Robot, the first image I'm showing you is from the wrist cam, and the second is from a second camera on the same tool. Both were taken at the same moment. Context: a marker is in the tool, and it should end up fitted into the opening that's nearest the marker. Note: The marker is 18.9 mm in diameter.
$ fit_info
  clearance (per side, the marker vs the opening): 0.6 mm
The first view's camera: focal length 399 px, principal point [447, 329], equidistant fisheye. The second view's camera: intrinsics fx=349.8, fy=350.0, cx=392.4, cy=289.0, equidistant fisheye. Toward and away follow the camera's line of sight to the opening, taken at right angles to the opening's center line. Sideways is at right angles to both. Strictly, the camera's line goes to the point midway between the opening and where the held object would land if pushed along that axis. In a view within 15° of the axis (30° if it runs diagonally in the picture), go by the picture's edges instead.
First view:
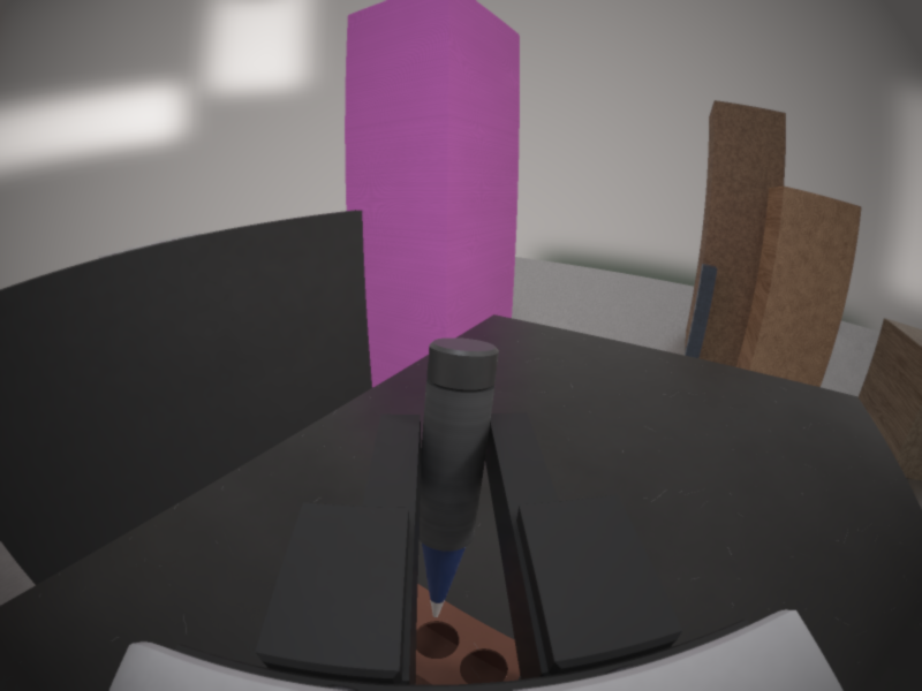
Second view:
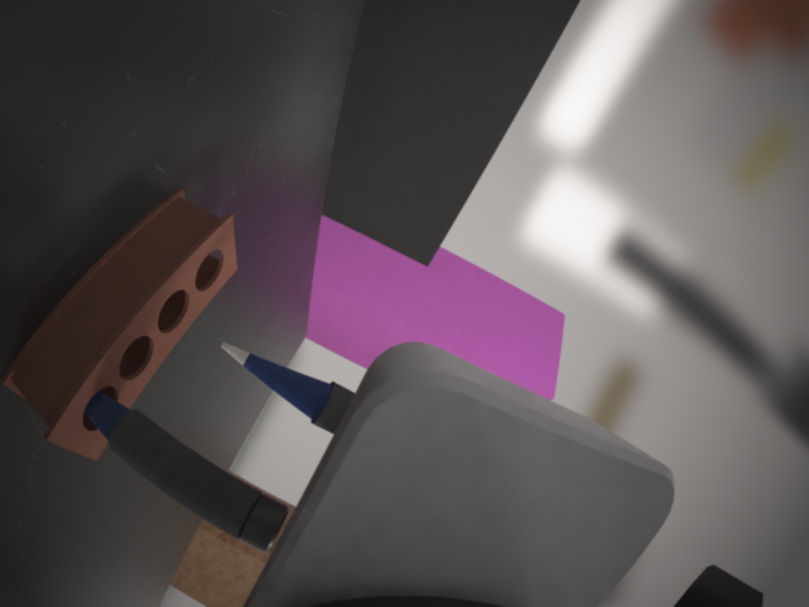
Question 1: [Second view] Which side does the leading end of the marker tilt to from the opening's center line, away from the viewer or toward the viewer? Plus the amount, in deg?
toward, 12 deg
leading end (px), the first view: [435, 615]
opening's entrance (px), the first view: [436, 639]
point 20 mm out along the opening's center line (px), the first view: [435, 620]
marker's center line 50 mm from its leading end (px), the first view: [446, 520]
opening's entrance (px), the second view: [174, 311]
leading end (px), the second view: [222, 344]
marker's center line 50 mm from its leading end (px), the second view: [334, 408]
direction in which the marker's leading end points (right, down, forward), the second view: [-0.83, -0.52, -0.19]
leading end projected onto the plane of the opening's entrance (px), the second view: [172, 311]
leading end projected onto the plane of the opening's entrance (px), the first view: [436, 641]

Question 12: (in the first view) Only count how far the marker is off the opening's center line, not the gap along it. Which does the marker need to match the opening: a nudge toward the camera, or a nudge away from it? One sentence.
It needs a nudge away from the camera.

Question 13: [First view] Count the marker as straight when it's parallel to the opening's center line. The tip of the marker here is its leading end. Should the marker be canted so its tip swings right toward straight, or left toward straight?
Right

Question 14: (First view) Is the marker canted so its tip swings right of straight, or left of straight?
Left
